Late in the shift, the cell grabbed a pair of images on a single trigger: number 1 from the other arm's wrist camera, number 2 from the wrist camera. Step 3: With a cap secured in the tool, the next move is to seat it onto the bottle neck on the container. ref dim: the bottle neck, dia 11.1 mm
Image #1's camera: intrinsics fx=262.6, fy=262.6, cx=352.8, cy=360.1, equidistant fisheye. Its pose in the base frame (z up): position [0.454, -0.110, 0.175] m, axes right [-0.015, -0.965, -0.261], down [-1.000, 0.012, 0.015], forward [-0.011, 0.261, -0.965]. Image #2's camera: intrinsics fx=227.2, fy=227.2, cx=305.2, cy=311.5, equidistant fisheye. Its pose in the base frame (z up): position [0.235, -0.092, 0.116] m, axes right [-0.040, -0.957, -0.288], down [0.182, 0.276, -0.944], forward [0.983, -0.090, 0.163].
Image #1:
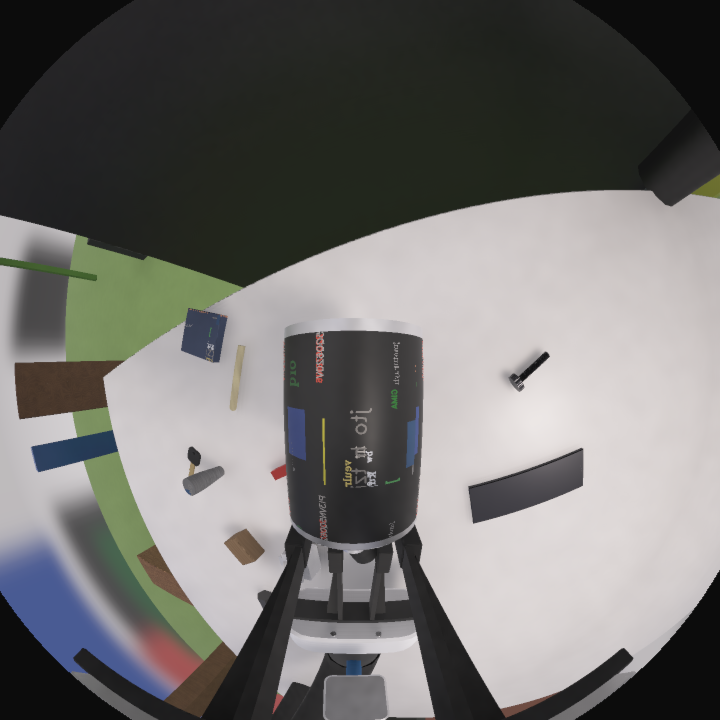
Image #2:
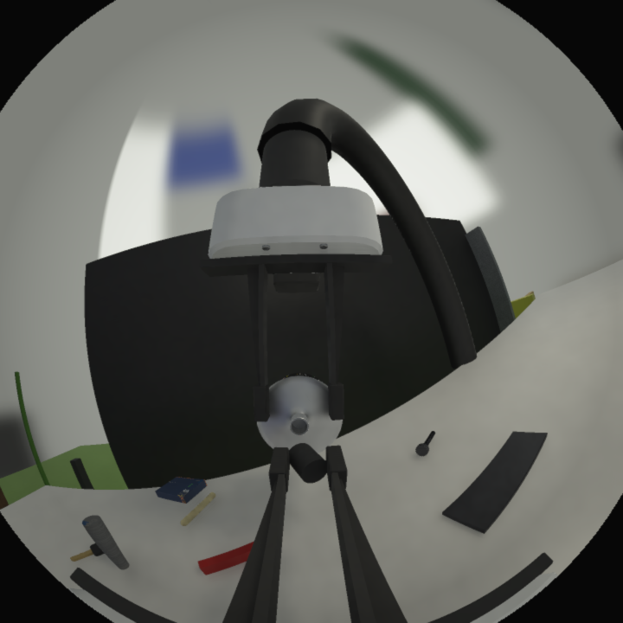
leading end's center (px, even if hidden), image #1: [352, 536]
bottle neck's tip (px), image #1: [353, 547]
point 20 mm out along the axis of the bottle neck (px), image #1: [353, 574]
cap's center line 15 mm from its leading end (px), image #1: [363, 550]
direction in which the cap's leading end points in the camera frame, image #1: [-0.43, -0.89, -0.17]
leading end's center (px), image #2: [299, 454]
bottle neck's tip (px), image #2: [299, 426]
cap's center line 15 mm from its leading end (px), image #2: [312, 468]
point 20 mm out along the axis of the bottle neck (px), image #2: [299, 436]
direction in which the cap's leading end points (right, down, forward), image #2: [-0.46, 0.01, 0.89]
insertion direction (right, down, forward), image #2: [-0.02, 0.24, 0.97]
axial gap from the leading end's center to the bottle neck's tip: 4 mm
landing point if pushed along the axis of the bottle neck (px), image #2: [299, 451]
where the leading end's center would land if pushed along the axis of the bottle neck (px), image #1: [352, 530]
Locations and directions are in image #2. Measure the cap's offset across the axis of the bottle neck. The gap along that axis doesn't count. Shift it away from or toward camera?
Toward
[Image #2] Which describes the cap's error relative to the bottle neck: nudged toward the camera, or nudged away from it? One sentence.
It's nudged away from the camera.
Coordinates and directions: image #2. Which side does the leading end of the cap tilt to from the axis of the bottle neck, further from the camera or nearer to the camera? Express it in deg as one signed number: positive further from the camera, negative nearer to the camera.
-12
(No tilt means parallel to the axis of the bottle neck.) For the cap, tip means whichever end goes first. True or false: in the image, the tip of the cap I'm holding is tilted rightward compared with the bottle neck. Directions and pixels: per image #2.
False
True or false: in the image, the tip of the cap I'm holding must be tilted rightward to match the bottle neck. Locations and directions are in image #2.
True
